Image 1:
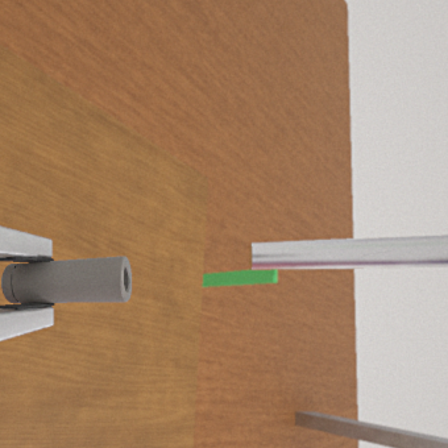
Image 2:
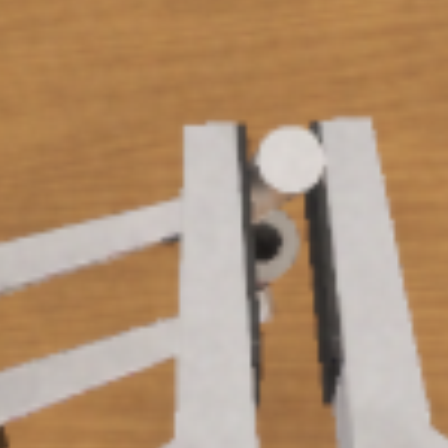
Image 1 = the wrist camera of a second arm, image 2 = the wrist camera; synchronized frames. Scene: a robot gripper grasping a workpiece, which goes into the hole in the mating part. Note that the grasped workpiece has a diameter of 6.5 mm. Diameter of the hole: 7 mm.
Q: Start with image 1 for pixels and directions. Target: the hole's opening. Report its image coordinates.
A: [126, 278]
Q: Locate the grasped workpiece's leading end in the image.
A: [251, 256]
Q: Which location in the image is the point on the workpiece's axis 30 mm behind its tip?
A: [419, 251]
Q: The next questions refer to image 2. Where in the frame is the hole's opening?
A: [262, 242]
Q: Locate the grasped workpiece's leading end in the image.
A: [235, 211]
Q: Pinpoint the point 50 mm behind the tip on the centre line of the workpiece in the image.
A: [267, 181]
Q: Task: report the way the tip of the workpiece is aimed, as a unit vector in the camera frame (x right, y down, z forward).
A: [-0.04, 0.08, 1.00]
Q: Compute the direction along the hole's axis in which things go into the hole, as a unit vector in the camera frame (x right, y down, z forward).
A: [-0.01, 0.11, 0.99]
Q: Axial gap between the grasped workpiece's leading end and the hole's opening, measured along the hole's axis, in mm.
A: 31 mm
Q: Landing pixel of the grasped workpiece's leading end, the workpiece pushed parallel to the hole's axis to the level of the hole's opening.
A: [228, 227]
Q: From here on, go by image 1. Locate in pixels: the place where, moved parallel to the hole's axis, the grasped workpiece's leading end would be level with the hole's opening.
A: [122, 263]
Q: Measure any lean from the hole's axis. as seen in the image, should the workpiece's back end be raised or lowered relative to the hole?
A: it should be raised.
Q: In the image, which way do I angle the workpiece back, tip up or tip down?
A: Tip down
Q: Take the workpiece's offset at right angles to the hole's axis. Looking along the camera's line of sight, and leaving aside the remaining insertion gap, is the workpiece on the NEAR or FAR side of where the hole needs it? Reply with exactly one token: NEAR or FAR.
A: NEAR
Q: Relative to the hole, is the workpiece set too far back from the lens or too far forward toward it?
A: Too far forward toward the lens, 5 mm.
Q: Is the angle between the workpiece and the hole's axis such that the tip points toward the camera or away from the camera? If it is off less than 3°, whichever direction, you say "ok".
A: ok
